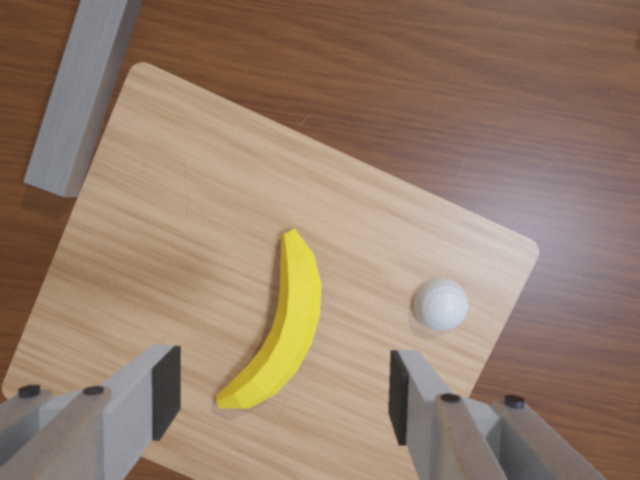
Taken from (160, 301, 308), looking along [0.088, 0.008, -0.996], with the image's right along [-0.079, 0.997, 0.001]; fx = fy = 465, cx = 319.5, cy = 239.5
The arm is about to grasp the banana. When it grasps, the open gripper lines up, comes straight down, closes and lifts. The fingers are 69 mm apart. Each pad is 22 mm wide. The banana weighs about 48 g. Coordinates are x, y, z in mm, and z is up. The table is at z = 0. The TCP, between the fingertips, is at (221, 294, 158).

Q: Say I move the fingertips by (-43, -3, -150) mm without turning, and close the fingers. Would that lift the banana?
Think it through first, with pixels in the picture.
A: Open fingertips: (249, 223) and (356, 225)
Their height above the table: 7 mm
Way in: clear.
The fingers overlap it by 5 mm from their tips.
They meet a corner or a slope.
That's too steep for friction to hold.
Answer: No.
